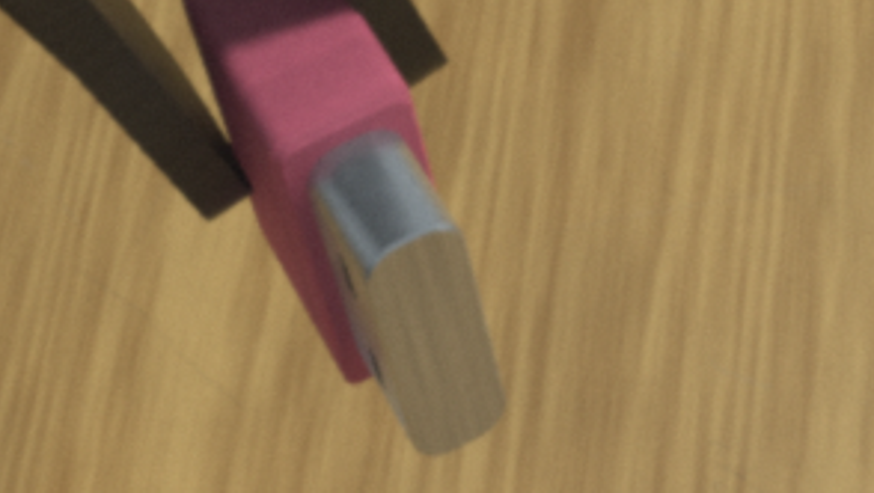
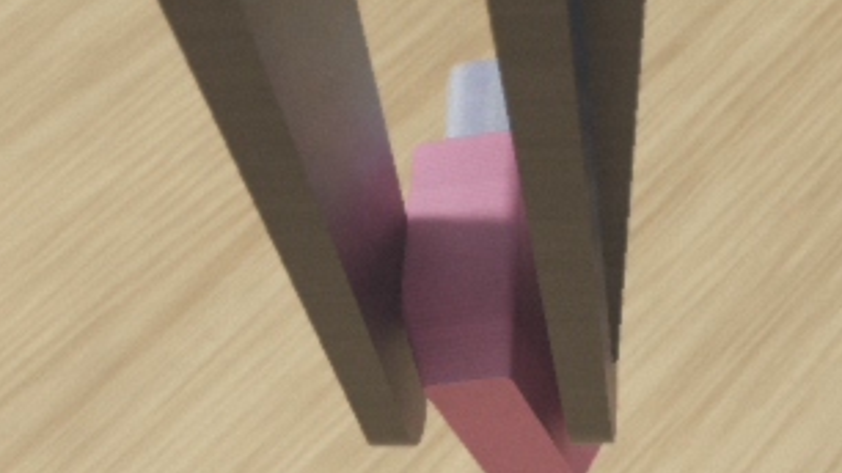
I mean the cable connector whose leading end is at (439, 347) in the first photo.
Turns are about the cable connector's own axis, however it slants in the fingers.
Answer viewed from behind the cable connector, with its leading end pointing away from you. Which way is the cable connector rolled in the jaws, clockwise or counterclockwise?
Counterclockwise
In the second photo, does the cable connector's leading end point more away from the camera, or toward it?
Away
